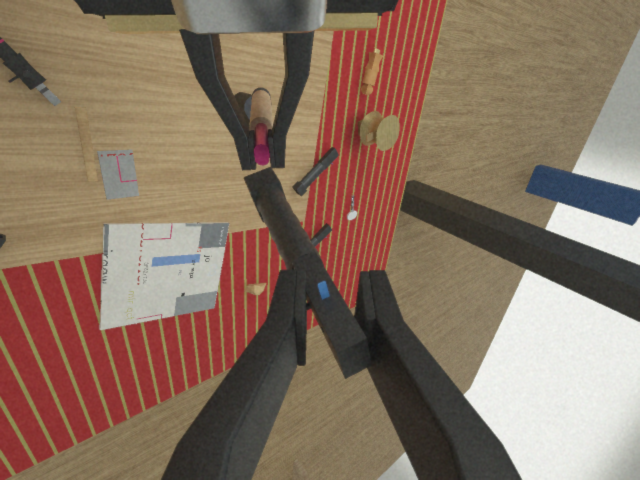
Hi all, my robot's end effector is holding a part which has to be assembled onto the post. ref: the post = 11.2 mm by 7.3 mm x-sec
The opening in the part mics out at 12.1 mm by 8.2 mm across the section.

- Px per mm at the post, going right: 2.1
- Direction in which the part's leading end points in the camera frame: [-0.38, -0.60, 0.70]
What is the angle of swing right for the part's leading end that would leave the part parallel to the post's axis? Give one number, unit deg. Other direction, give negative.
14.8
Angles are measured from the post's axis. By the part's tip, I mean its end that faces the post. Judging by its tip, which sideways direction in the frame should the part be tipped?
Right
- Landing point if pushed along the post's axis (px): (262, 160)
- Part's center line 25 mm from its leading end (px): (280, 219)
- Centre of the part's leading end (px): (263, 187)
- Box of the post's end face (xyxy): [254, 144, 269, 165]
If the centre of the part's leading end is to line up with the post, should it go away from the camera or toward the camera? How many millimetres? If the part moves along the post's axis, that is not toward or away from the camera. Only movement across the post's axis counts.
2.7 mm toward
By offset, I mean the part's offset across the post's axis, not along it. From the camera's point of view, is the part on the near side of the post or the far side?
The far side.
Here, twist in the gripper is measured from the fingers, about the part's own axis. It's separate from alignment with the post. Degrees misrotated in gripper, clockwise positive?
-11.9°
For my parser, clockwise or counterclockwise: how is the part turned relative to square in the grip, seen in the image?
counterclockwise
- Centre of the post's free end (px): (261, 155)
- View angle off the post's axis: 22.0°
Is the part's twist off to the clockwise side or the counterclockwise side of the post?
counterclockwise
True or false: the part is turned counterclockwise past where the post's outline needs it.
True
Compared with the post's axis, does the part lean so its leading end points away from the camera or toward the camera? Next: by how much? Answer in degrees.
2.6° toward
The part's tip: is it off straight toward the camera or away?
Toward, by 2.6°.
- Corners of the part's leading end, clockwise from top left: (242, 176), (271, 165), (281, 196), (255, 207)
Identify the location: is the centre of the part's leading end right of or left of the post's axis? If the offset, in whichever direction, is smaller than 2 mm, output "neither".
neither
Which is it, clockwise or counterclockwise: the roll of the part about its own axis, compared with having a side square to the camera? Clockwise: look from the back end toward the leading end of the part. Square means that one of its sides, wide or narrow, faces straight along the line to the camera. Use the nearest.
Clockwise
